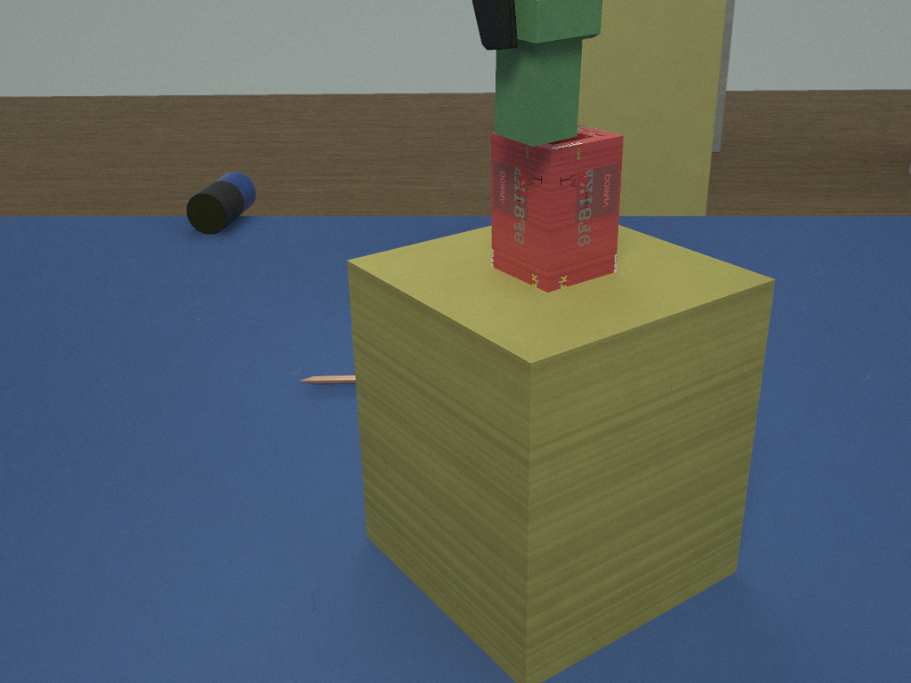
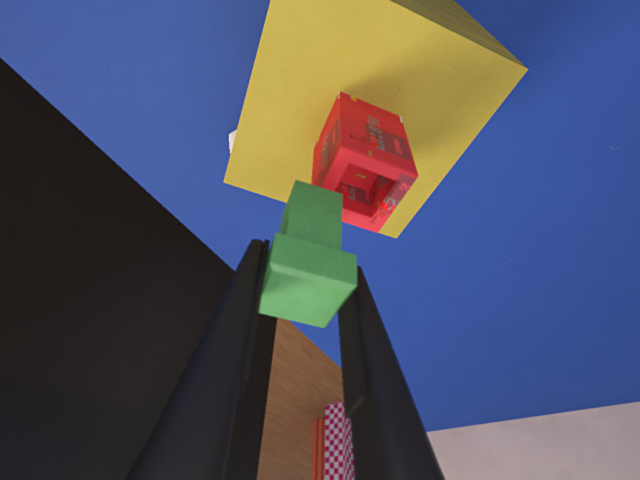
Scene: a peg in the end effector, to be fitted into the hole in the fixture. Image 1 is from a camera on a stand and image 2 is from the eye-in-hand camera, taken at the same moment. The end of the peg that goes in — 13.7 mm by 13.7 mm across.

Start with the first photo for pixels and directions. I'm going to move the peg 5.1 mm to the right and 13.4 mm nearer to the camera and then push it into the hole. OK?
No. That move goes the wrong way. Swing the peg's tail end 3 degrees further from the camera, pivoting on its tip. Twist it 3 degrees clockwise, as seen from its tail end. Shift the peg 5.1 mm to the right and 13.4 mm further from the camera. Then guide it straight in.

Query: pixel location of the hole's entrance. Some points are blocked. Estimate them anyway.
(556, 134)

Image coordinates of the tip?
(535, 134)

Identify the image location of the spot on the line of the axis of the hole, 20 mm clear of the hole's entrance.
(558, 51)

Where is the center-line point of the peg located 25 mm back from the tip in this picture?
(539, 24)

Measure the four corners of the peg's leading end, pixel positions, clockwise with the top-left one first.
(494, 133), (537, 124), (576, 136), (533, 146)

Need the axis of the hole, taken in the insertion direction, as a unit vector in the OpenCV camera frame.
[0.02, 0.91, 0.42]

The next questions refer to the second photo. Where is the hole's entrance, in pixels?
(361, 194)

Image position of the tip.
(311, 204)

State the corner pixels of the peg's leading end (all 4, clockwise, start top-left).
(295, 179), (342, 194), (325, 226), (282, 213)

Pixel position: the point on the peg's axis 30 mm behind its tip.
(301, 290)

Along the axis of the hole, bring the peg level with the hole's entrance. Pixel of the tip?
(312, 198)

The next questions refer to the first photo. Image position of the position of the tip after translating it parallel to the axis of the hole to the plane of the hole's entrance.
(535, 146)

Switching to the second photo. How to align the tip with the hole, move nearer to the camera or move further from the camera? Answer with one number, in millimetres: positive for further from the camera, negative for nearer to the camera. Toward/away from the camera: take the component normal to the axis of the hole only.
-1.1
